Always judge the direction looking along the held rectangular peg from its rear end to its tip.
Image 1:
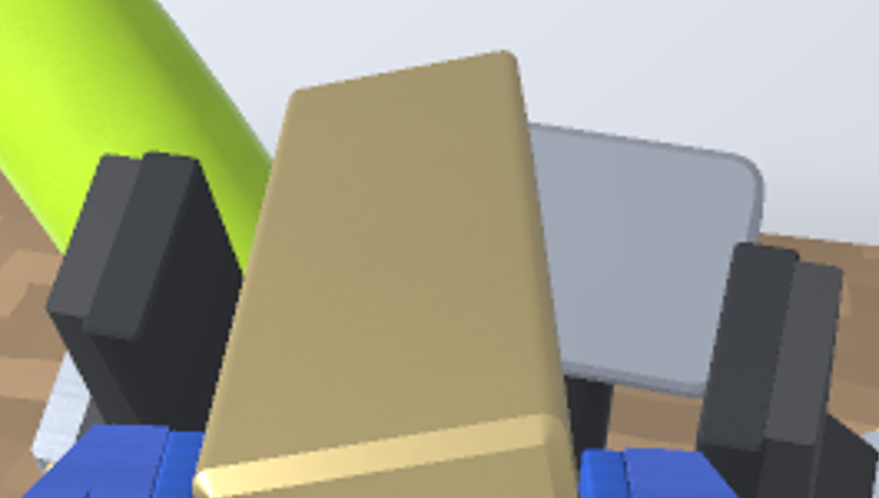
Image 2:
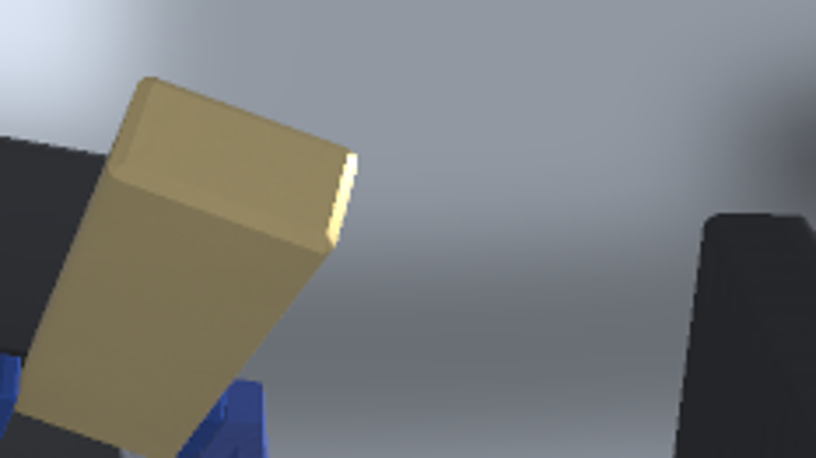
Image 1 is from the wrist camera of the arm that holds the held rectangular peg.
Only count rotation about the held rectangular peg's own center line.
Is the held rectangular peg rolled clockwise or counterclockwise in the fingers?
counterclockwise
